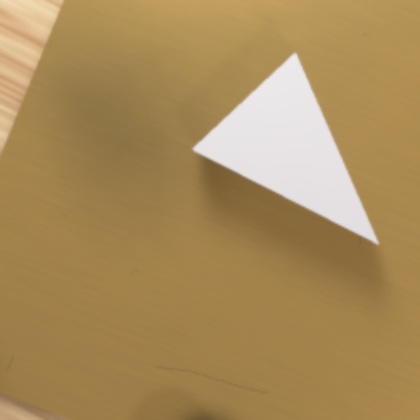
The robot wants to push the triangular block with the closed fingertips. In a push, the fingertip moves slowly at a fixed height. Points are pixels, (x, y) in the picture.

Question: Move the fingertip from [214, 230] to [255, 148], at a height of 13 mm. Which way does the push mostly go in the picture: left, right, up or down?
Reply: up

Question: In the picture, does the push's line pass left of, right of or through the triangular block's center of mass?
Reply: Left of it

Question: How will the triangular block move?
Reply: It slides, and turns clockwise by about 30° (seen from above).
